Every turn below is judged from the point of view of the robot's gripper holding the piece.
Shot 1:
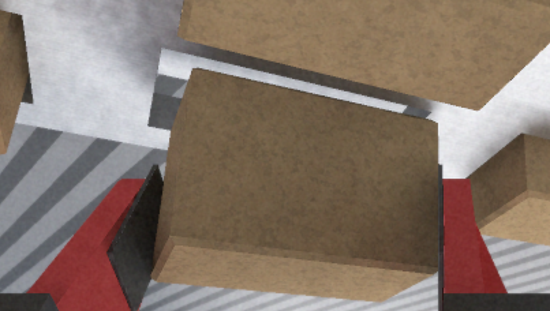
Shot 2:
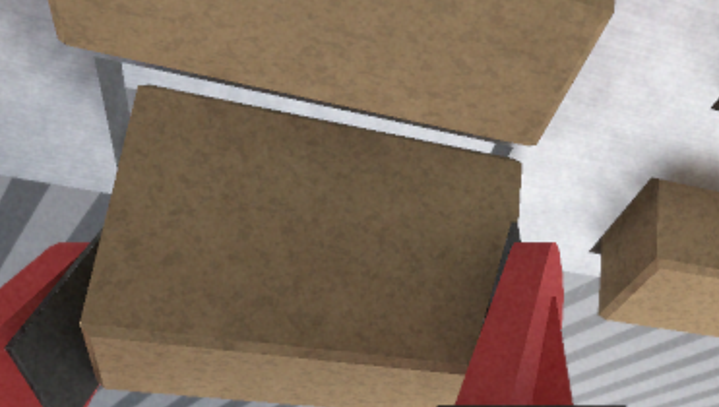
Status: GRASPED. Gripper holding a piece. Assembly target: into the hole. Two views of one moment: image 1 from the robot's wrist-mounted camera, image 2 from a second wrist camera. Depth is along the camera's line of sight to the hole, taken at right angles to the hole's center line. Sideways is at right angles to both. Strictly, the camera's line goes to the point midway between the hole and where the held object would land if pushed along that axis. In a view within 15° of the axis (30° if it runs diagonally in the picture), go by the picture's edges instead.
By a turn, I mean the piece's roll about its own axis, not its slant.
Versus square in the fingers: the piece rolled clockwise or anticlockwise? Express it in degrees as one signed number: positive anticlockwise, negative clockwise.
-27
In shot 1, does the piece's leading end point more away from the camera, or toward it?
away
